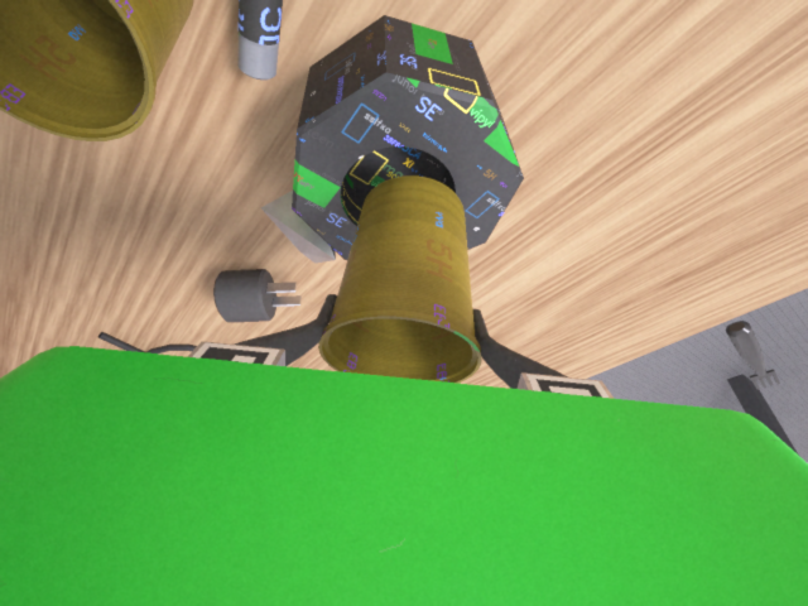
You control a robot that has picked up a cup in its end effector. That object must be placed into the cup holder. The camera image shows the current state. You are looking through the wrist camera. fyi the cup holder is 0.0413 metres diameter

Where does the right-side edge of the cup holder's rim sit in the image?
(455, 194)

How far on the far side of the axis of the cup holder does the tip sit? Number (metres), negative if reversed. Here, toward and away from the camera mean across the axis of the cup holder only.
0.0069

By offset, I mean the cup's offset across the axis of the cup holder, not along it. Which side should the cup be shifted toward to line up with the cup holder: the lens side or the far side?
the lens side

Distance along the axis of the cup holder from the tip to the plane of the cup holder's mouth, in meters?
0.0027 m

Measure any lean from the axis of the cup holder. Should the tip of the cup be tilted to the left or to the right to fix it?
The tip should be tilted to the left.

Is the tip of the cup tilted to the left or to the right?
The tip is tilted to the right.

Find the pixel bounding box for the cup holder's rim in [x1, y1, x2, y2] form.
[340, 146, 455, 239]

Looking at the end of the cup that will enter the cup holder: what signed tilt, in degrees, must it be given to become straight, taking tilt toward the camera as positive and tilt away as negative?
-3°

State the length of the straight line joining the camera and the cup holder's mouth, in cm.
15.2 cm

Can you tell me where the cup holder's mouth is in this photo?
(398, 198)

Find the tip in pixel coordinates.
(413, 217)

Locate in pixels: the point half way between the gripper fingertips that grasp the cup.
(404, 306)

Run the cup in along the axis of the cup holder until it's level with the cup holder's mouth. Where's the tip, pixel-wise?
(412, 212)

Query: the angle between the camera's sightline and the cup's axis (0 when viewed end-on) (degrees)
45

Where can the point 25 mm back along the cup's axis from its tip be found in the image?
(408, 270)

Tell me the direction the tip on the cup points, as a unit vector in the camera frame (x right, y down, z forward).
[0.08, -0.83, 0.55]
